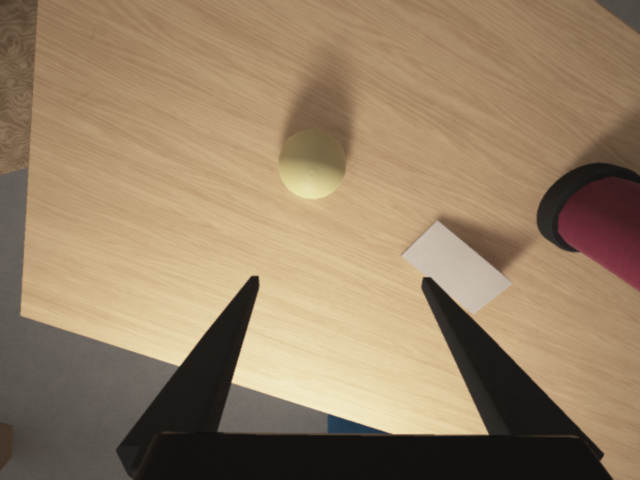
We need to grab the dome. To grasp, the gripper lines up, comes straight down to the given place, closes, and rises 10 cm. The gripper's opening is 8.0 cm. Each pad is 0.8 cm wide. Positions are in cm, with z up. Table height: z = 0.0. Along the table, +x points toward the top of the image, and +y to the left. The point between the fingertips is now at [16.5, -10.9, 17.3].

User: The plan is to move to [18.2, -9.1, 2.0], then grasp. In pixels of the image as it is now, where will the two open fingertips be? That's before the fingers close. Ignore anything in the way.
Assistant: [268, 169] and [356, 170]

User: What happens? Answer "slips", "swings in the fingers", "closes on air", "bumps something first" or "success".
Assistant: slips

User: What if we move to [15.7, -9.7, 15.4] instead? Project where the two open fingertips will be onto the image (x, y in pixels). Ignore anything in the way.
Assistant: [245, 273] and [388, 275]

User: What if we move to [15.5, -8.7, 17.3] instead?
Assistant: [217, 297] and [375, 299]

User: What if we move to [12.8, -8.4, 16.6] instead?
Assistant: [224, 327] and [365, 329]

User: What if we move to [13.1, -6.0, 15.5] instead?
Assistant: [188, 310] and [323, 311]

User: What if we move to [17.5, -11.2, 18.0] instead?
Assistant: [262, 272] and [436, 273]

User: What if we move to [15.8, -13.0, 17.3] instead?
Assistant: [302, 292] and [461, 294]

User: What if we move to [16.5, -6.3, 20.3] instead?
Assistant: [134, 322] and [331, 324]
